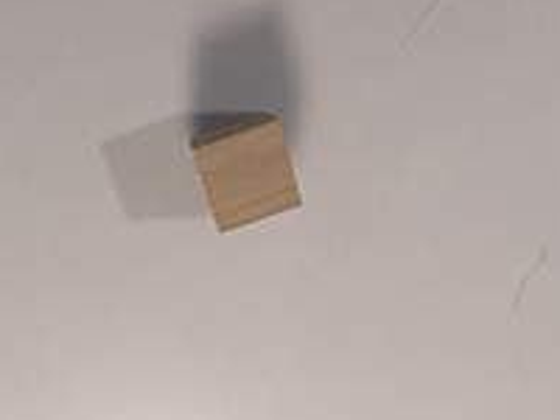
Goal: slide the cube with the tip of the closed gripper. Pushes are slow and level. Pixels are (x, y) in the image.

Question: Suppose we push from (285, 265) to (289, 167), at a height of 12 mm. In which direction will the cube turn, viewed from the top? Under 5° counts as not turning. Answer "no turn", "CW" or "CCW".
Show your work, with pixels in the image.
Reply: In the image, it goes mostly up.
The center of mass is at (243, 171).
The push's line passes right of the center of mass.
Pushing up, right of the center of mass, turns it counterclockwise.
Answer: CCW
